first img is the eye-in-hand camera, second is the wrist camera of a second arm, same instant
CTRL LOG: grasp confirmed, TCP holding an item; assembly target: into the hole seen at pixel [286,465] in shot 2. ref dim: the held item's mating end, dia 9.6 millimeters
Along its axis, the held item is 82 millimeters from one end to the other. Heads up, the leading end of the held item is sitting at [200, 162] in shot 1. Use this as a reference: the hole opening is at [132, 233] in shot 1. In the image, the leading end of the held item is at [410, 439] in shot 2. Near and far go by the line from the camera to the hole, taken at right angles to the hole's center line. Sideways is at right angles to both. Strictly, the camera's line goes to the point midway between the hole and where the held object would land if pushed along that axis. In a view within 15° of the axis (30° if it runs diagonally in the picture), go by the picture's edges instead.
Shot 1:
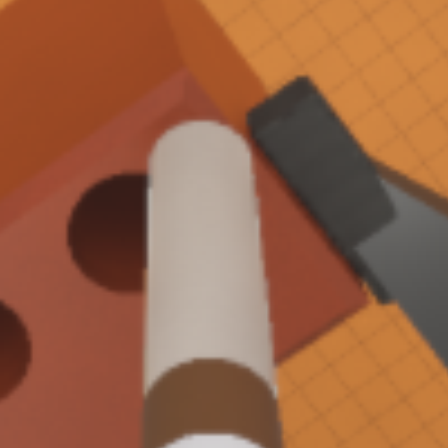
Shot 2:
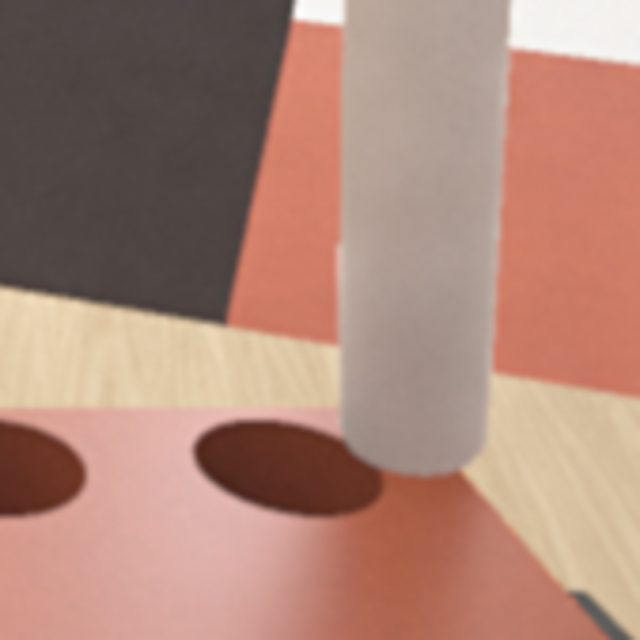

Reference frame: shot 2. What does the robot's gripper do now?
Swing the item's tail end 6.3° right and 4.9° away from the camera, pivoting on its tip. Shift the item 7.6 mm left and 6.0 mm towards the camera. Then slide it straight in.
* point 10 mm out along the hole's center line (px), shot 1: [140, 277]
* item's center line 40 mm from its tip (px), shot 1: [210, 412]
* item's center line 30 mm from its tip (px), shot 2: [424, 31]
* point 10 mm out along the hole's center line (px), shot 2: [304, 334]
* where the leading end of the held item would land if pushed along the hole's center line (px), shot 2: [409, 448]
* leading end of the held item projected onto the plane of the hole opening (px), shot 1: [200, 160]
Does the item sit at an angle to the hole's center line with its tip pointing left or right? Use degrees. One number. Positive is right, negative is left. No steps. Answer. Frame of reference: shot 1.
6.5
